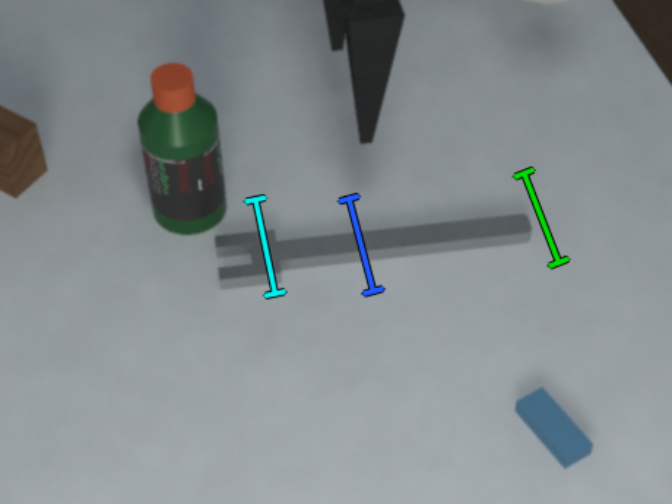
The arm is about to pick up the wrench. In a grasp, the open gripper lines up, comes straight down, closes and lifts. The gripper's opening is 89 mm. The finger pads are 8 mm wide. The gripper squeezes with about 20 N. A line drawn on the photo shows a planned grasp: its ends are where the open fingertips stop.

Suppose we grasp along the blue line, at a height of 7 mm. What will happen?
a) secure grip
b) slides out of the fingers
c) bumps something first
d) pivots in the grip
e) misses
a
